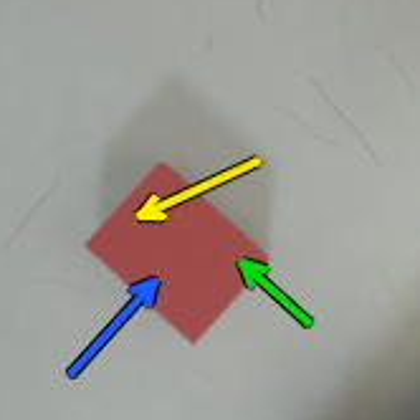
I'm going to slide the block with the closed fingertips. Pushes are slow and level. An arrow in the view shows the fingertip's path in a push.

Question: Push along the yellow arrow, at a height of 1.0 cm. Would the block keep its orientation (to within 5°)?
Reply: No.
